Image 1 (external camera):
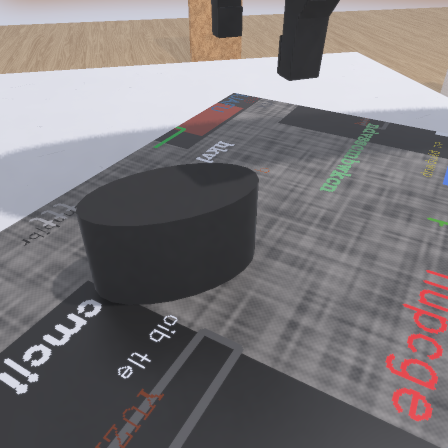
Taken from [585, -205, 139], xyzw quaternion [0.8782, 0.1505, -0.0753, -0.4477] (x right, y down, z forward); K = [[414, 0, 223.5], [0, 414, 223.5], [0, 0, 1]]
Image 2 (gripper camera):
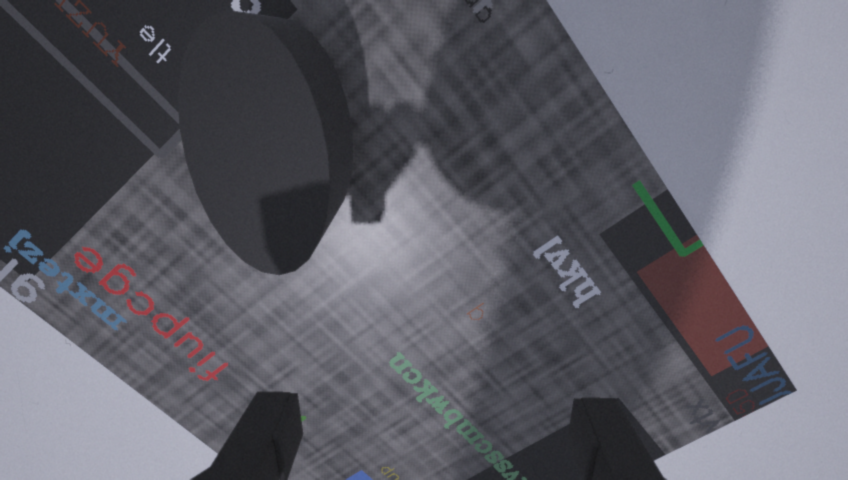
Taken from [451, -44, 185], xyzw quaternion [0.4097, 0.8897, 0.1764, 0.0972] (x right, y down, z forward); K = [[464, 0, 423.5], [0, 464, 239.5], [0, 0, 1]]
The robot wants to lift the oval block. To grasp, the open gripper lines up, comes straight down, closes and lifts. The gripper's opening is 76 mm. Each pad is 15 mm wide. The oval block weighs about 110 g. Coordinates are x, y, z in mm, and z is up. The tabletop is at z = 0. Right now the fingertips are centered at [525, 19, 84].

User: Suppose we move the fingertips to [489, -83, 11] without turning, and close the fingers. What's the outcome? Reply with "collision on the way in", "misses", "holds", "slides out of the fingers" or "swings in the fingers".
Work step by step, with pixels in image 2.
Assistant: Open fingertips: [177, 55] and [391, 55]
Their height above the table: 11 mm
Way in: clear.
The fingers overlap it by 33 mm from their tips.
Width at the pads: 37 mm
Once gripped, the pads press on it about 25° from head-on.
Weight: about 110 g
Center of mass: [278, 143], 29 mm horizontally from the middle of where it's gripped
The pads can hold that.
Answer: holds

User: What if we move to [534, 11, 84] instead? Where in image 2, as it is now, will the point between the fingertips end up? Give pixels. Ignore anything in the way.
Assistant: [393, 420]

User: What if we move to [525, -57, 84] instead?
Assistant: [198, 256]

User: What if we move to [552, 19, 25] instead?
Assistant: [394, 348]

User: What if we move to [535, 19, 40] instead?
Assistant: [418, 344]

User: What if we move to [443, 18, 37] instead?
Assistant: [601, 157]

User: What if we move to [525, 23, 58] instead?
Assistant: [445, 366]

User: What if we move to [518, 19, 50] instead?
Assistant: [449, 331]
